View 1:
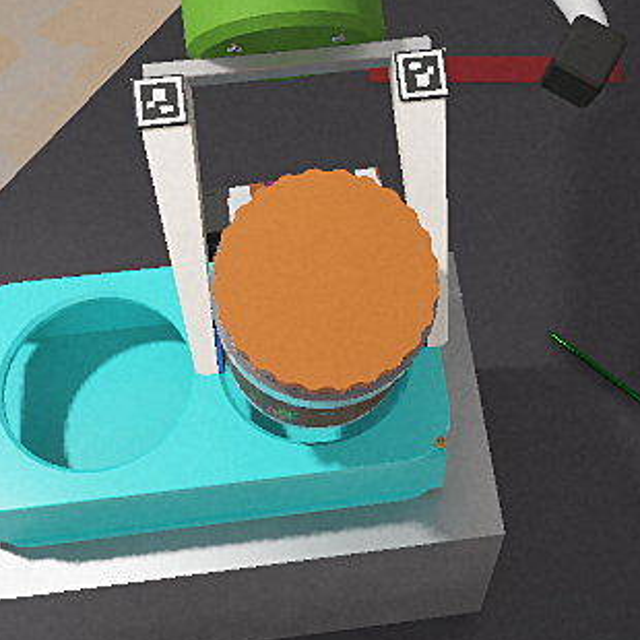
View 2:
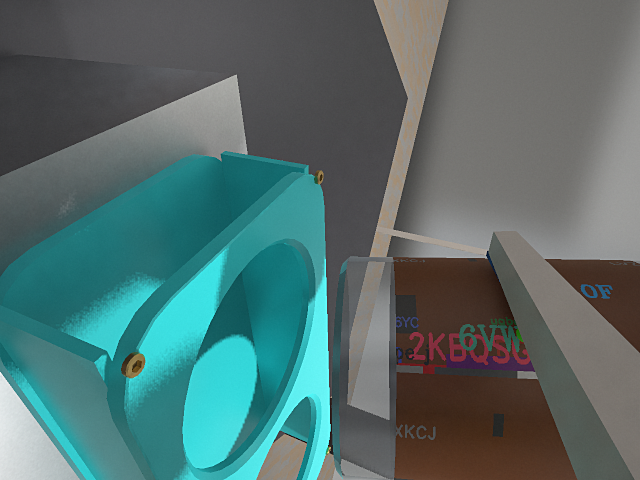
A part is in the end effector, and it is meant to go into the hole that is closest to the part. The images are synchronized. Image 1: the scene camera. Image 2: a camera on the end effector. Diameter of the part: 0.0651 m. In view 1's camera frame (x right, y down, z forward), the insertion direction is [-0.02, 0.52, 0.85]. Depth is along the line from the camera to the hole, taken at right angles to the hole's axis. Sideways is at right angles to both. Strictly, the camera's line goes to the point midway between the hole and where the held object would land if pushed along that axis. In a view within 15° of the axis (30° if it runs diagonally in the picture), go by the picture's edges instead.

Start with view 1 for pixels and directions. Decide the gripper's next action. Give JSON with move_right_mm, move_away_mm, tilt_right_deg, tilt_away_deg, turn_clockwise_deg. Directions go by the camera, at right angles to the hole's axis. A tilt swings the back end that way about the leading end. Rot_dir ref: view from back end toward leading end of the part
{"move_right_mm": -0.5, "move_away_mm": 7.3, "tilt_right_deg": -2, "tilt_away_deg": 18, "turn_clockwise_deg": 0}

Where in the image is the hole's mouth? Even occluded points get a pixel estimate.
(315, 352)

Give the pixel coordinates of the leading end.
(315, 342)

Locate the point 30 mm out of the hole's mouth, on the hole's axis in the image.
(311, 317)

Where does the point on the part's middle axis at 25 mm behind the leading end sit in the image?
(317, 330)

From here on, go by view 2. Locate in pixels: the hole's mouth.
(265, 354)

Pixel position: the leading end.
(342, 360)

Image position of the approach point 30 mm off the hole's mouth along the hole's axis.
(352, 386)

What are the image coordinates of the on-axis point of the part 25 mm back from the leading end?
(424, 364)

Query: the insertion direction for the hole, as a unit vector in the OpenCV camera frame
[-0.91, -0.22, 0.36]

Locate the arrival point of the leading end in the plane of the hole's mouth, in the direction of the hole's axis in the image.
(276, 337)

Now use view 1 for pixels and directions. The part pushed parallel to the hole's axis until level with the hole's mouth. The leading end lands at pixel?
(318, 369)

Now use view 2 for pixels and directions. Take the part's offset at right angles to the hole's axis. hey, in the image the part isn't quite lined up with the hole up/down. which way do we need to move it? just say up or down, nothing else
down

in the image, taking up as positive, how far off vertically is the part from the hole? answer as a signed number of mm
+6.3 mm
